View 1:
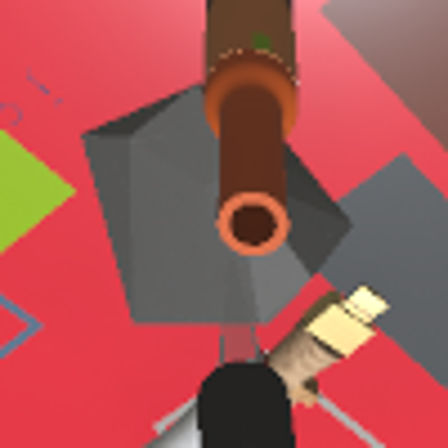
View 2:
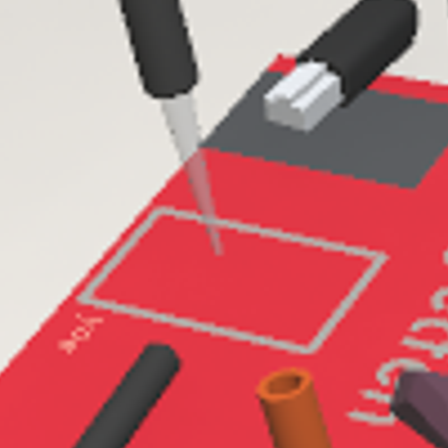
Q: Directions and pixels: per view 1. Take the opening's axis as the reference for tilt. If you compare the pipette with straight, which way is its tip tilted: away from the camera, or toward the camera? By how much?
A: Away from the camera, 4 degrees
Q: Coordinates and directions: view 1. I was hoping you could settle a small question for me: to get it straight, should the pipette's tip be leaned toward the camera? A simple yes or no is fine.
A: Yes
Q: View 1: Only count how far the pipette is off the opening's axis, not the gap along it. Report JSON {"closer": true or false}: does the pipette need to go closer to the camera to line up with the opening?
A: {"closer": false}
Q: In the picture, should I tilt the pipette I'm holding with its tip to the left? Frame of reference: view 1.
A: No
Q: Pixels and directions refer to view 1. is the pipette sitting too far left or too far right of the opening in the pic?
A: too far left
